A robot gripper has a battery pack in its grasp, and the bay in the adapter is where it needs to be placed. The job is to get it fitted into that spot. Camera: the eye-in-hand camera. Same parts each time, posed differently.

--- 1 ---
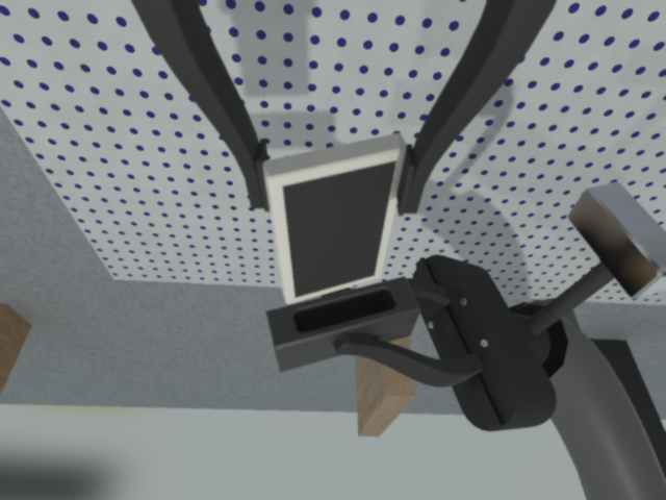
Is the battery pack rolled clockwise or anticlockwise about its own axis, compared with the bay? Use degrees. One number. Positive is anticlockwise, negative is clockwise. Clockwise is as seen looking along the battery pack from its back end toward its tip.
2
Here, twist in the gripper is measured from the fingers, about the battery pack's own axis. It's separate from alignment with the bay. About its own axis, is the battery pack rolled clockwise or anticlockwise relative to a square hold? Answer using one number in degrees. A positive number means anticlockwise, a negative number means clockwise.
20
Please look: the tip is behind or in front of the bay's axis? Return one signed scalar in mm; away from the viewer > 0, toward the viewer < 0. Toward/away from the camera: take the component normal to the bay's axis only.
6
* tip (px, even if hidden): (332, 284)
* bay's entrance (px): (345, 309)
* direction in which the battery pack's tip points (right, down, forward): [-0.02, 0.58, 0.81]
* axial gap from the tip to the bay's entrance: 17 mm

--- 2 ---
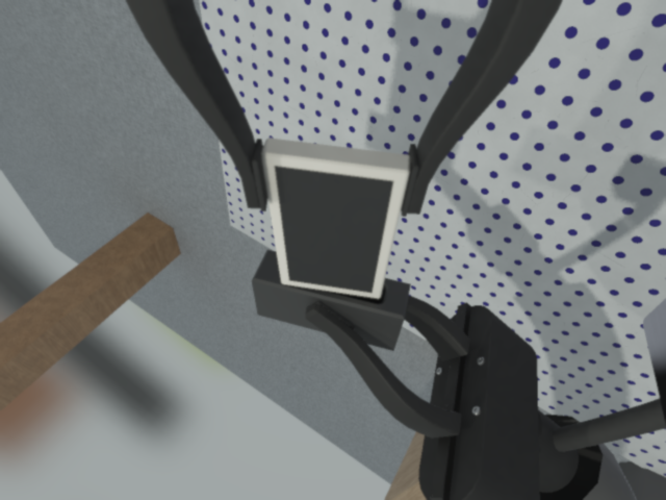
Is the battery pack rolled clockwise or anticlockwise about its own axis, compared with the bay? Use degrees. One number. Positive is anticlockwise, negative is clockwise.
6
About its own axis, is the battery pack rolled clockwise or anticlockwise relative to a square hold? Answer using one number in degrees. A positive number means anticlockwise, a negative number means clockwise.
-8
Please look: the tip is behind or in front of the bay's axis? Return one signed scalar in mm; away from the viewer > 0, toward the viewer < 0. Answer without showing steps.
-4
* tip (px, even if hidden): (331, 284)
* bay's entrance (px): (333, 281)
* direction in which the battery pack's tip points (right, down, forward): [-0.02, 0.58, 0.81]
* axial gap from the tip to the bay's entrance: 3 mm

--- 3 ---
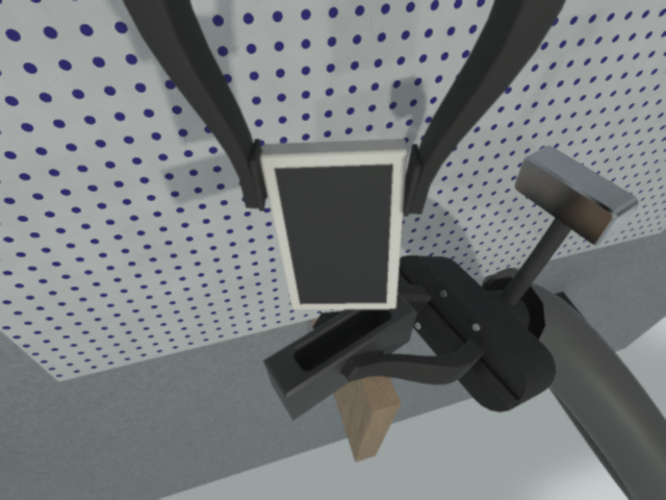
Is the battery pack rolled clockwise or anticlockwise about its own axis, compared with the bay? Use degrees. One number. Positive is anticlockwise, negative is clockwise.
-36
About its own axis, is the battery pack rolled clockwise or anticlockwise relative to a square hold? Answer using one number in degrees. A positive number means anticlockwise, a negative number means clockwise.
-1
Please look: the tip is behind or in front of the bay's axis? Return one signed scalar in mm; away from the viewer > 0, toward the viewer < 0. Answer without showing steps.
9
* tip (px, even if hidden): (343, 302)
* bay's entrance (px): (343, 333)
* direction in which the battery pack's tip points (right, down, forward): [0.06, 0.71, 0.70]
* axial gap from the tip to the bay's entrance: 17 mm

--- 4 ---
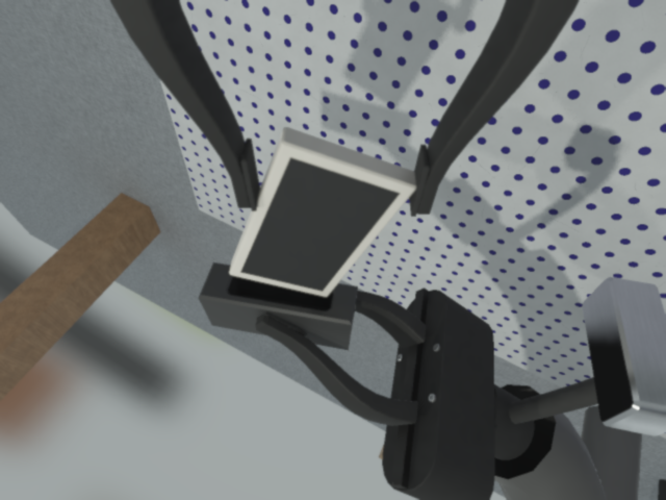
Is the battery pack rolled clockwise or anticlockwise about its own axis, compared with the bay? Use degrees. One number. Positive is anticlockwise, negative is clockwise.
9
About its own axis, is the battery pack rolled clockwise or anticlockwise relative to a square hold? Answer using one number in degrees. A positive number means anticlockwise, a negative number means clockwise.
0
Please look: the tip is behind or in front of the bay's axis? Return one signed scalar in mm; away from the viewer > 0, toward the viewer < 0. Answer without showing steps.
0
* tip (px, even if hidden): (280, 279)
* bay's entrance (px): (280, 290)
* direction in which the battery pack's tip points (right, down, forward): [-0.38, 0.54, 0.75]
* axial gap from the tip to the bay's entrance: 11 mm

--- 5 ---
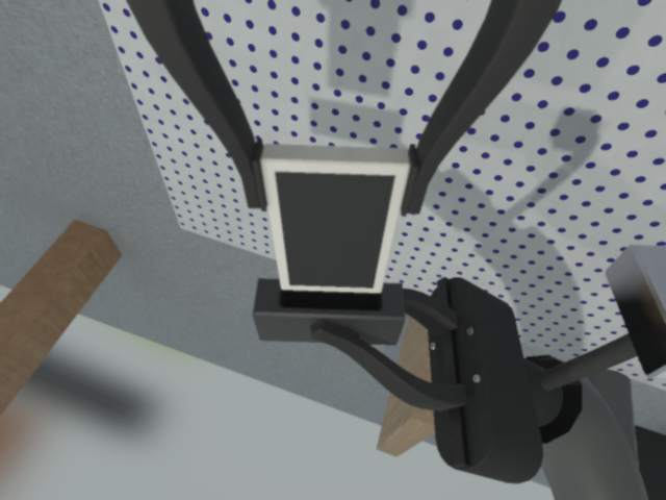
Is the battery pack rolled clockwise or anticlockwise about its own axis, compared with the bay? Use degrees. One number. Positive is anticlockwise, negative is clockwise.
0
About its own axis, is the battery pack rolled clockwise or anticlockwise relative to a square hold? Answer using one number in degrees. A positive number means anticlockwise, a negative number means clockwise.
0
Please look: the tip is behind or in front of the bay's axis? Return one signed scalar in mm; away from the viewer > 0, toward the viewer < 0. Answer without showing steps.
0
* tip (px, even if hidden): (331, 284)
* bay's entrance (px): (331, 297)
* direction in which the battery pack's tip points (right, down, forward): [-0.02, 0.58, 0.81]
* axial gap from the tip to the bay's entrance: 15 mm
